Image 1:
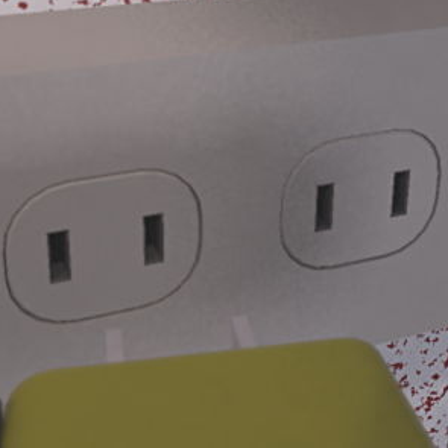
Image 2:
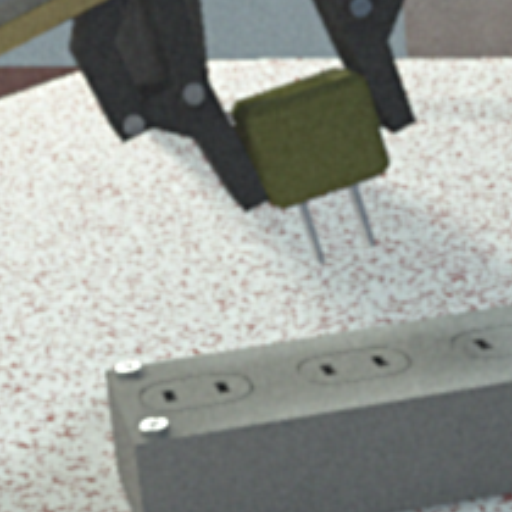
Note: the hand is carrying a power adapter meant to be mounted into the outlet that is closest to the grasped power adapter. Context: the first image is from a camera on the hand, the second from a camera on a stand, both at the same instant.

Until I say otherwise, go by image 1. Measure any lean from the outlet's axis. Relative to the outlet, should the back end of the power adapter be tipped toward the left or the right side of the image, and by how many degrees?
Toward the right side, 8.8 degrees
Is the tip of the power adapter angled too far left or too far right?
Too far right
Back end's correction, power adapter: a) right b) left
a
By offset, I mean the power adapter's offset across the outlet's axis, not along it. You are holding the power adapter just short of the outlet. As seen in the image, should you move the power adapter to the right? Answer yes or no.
No
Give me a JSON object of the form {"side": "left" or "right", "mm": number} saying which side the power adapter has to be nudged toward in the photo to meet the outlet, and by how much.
{"side": "left", "mm": 2}
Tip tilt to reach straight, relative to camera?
7.9° toward the camera.
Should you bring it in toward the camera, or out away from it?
Out away from it
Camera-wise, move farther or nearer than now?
Farther
